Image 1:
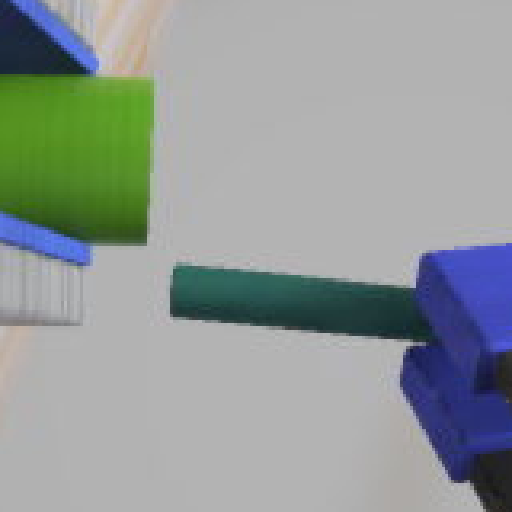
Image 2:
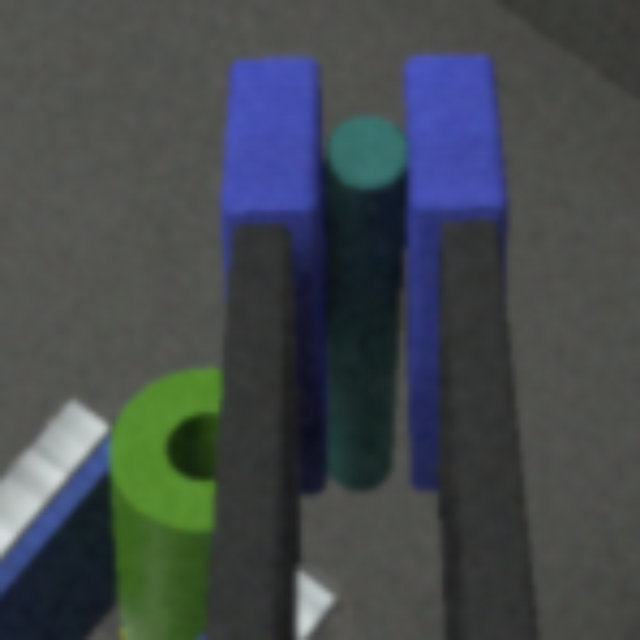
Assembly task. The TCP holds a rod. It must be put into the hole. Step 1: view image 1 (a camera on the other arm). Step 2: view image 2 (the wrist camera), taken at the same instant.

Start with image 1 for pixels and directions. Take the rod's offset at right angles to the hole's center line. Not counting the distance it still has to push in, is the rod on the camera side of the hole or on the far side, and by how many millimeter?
On the far side, 4.0 mm.
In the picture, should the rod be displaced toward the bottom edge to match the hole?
No
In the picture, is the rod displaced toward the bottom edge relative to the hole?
Yes
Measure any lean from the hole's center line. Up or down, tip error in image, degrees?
Up 4°
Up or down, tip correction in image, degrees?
Down 4°
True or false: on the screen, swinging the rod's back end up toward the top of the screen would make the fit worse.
False
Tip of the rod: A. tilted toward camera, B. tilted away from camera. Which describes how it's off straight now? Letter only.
B
